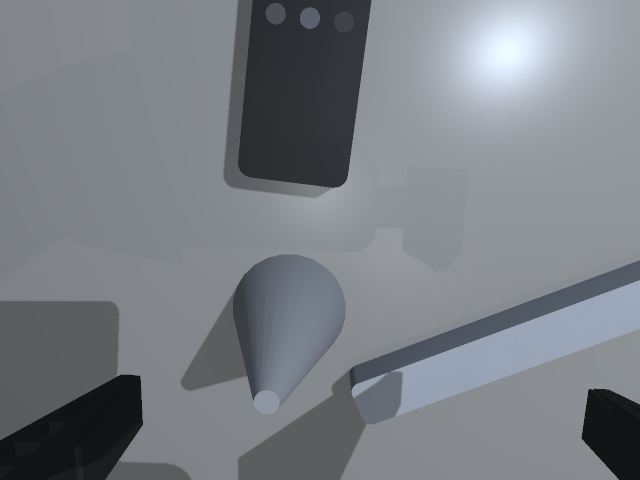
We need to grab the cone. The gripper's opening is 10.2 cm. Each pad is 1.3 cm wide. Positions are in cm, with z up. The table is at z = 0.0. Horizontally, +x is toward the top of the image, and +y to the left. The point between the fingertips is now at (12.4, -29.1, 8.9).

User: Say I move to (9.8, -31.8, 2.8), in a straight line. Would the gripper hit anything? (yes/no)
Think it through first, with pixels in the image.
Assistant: Path of the gripper's tip: (362, 406) to (420, 383)
Height above the table: 8.9 cm to 2.8 cm
After 4.5 cm, a finger hits the cone at (245, 367).
Answer: yes
